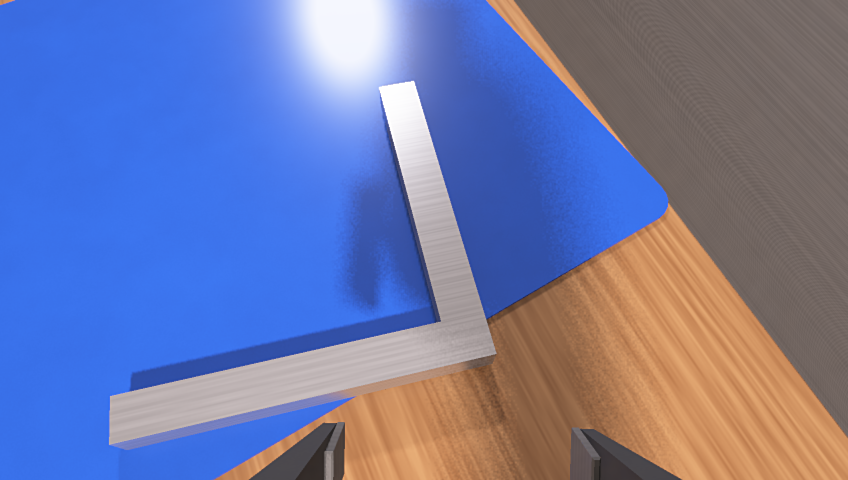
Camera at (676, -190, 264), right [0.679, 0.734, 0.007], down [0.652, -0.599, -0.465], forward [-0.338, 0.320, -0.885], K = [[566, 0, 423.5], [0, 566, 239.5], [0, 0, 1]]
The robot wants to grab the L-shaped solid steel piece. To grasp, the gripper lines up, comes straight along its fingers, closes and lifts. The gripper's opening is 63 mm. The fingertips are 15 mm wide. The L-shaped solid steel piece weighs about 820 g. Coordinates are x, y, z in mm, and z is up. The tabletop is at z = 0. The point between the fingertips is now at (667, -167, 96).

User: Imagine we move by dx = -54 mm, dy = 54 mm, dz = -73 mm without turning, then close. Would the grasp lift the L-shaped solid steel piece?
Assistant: No

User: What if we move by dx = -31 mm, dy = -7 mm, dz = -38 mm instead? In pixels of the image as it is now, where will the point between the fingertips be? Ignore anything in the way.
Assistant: (374, 410)

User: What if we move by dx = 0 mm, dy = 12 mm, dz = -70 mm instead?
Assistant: (469, 452)
